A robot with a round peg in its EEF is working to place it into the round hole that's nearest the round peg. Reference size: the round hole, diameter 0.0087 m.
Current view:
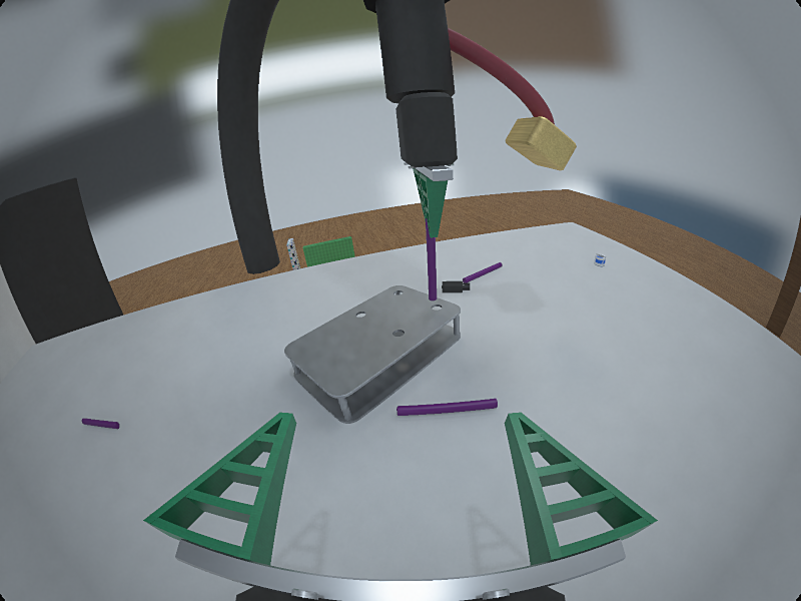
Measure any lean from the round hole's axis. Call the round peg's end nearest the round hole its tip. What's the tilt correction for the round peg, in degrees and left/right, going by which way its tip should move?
1.7° right

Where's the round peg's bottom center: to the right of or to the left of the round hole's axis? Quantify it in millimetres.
left, 3 mm

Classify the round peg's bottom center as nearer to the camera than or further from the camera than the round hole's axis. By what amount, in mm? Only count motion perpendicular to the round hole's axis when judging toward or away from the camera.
nearer, 6 mm

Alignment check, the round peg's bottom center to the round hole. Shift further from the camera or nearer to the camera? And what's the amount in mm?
further, 6 mm

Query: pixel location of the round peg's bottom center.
(432, 299)

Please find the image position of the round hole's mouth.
(436, 307)

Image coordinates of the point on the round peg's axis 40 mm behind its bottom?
(431, 250)

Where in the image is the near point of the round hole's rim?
(436, 310)

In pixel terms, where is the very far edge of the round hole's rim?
(436, 304)

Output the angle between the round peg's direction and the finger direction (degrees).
2.0°

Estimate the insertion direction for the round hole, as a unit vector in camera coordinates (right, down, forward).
[0.10, 0.86, 0.49]

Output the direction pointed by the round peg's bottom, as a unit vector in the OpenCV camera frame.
[0.07, 0.88, 0.47]

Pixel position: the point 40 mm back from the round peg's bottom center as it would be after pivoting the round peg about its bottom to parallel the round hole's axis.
(429, 250)

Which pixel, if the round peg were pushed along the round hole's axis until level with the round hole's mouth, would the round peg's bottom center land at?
(433, 311)
